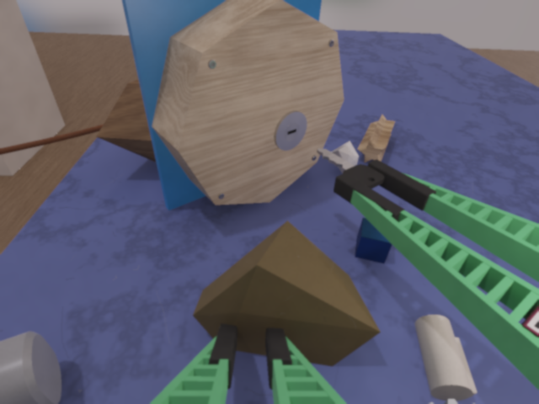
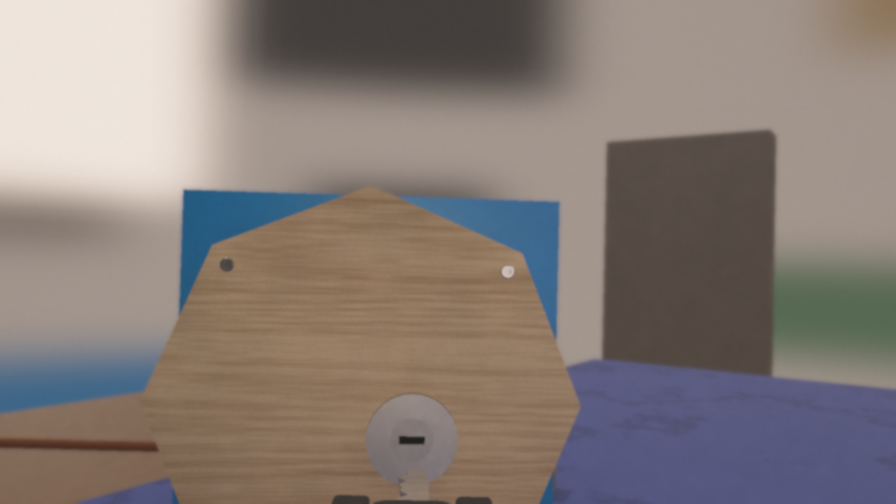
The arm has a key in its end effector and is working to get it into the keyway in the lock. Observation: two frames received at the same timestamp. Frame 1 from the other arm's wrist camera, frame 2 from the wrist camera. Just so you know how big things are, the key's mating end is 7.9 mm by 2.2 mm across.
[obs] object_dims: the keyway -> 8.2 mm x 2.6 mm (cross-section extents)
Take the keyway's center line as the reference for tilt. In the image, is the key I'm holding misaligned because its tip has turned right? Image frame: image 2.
Yes

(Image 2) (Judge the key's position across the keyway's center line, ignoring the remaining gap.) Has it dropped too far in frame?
Yes
